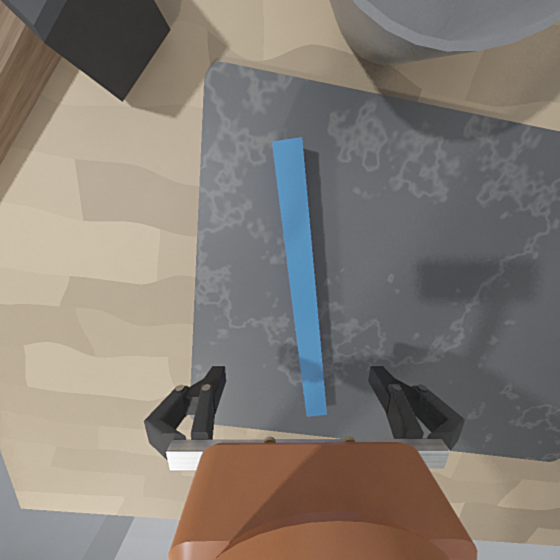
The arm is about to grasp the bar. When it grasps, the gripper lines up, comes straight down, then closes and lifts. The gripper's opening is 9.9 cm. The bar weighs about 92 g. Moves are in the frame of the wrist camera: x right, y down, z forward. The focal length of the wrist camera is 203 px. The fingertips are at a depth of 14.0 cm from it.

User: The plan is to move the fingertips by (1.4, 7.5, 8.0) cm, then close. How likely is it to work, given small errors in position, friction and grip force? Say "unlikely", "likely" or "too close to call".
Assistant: too close to call
